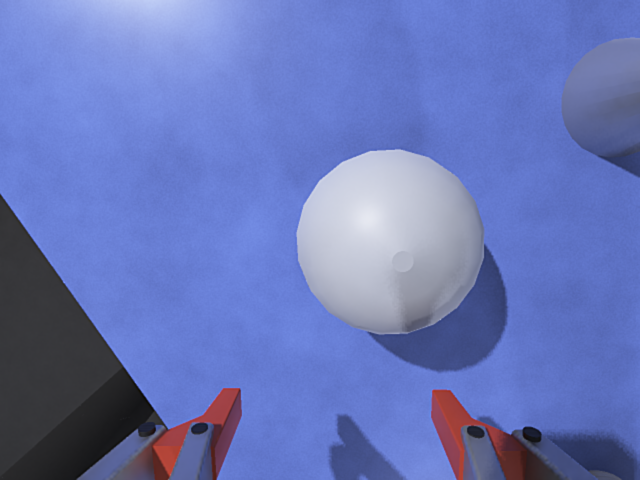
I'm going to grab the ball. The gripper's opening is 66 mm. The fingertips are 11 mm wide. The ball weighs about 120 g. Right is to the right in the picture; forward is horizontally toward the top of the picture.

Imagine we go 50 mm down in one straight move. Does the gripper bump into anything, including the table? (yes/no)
no
